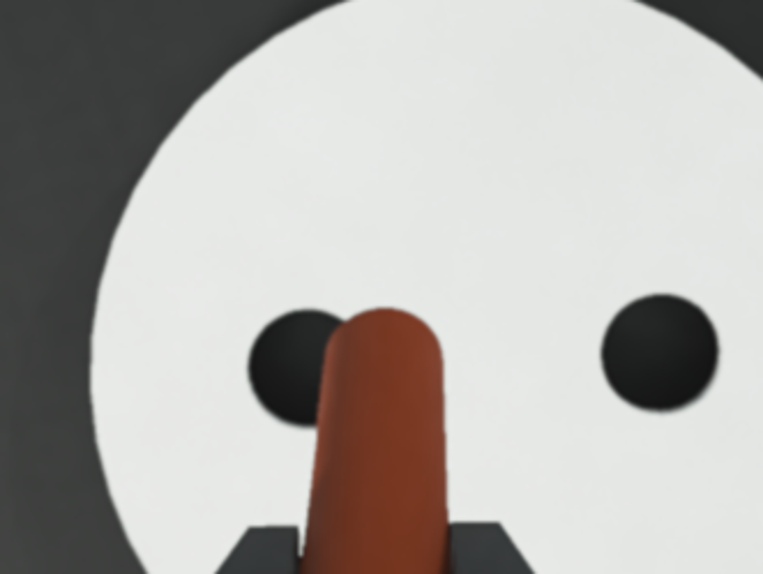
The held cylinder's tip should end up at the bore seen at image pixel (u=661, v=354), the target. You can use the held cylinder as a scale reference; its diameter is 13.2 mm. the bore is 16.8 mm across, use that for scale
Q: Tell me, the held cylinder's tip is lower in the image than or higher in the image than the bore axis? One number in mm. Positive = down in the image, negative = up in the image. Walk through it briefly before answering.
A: Tip at (384, 361), bore at (661, 354)
Gap along the axis ≈ 43.1 mm
Pushed straight in, it lands at (384, 301)
Its miss has a component of 53.2 px up in the image
Scale that way ≈ 7.35 px/mm
Offset = 53.2 / 7.35 = 7.2 mm
Final answer: -7.2

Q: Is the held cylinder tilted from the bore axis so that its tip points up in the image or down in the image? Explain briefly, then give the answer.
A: Tip at (384, 361)
30 mm back along its center line: (378, 497)
If it were straight, that would be at (385, 421)
The difference has a component of 78.4 px down in the image
At about 10.53 px/mm, that's 78.4 / 10.53 = 7.4 mm
Its tail end leans asin(7.4 / 30) = 14° that way, so its tip points up in the image
Final answer: Up

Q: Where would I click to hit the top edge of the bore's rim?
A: (661, 292)

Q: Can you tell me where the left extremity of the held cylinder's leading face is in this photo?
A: (325, 361)

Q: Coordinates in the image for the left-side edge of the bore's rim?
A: (599, 354)

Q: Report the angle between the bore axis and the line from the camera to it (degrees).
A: 14 degrees

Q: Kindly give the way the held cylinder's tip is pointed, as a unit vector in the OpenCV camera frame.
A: [0.00, -0.30, 0.96]

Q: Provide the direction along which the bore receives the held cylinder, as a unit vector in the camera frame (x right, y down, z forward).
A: [-0.02, -0.05, 1.00]

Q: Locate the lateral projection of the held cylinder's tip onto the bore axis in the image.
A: (722, 424)
